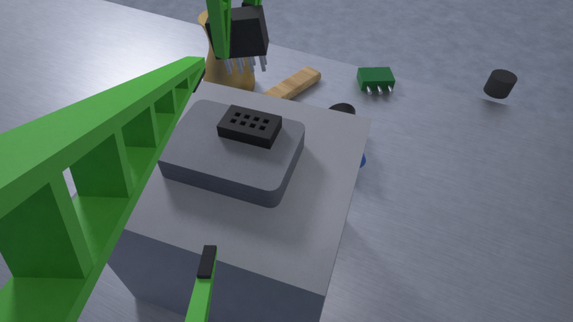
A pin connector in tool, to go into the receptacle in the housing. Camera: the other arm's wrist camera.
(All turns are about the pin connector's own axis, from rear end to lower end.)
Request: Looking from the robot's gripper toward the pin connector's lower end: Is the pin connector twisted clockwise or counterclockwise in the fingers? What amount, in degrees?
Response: counterclockwise, 22°

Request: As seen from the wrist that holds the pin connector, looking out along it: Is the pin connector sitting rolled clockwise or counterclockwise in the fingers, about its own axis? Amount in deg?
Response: counterclockwise, 22°

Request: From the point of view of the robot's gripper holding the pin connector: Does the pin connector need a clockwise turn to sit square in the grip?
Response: yes
